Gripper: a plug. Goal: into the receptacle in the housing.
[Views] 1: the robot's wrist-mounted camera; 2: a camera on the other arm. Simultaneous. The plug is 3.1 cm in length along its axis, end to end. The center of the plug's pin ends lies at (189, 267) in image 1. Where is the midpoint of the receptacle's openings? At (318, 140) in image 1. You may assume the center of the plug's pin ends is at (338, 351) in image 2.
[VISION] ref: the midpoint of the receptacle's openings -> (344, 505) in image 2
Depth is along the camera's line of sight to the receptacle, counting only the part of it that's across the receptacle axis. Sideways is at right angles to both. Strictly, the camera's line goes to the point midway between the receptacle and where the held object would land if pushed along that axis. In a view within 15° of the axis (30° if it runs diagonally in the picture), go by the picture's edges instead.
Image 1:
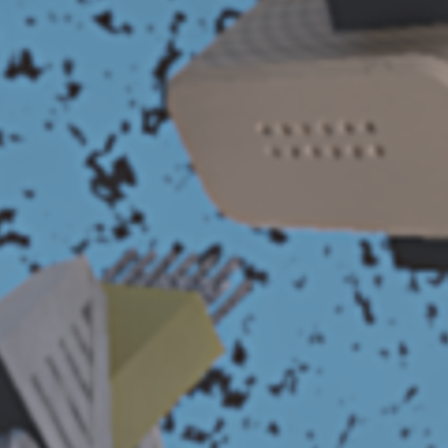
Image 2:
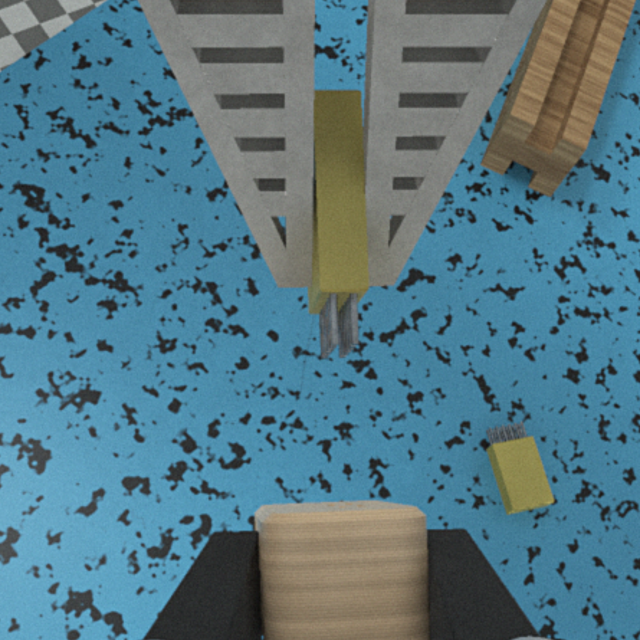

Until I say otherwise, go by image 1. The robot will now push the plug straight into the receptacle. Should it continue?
Yes. It's lined up and straight, so push it straight in.

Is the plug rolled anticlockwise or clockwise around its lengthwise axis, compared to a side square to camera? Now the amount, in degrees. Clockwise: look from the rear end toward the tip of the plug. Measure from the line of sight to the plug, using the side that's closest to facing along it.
Clockwise, 33°

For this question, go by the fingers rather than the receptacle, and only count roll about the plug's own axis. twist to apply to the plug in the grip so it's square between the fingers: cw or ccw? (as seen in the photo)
cw

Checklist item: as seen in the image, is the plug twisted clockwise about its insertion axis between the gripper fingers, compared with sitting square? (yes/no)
No
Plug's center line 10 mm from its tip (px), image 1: (118, 338)
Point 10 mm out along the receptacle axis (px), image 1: (257, 200)
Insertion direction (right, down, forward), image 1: [0.63, -0.60, 0.50]
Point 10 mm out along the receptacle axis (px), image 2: (341, 429)
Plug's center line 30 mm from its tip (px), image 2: (330, 125)
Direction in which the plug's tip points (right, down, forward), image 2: [0.04, 1.00, -0.01]
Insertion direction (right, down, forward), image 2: [0.04, 1.00, -0.02]
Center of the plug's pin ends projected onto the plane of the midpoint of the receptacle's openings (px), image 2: (344, 505)
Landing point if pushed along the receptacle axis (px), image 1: (318, 140)
